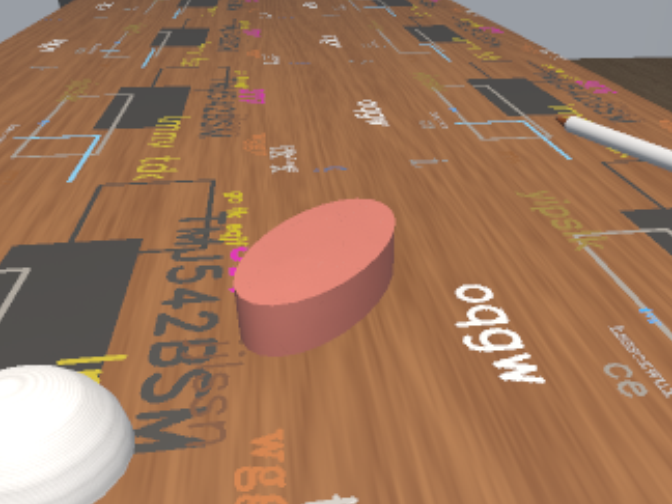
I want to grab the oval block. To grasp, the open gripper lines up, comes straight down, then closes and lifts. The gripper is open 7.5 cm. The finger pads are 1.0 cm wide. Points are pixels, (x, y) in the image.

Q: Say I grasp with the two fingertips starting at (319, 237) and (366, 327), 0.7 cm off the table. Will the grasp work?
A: No
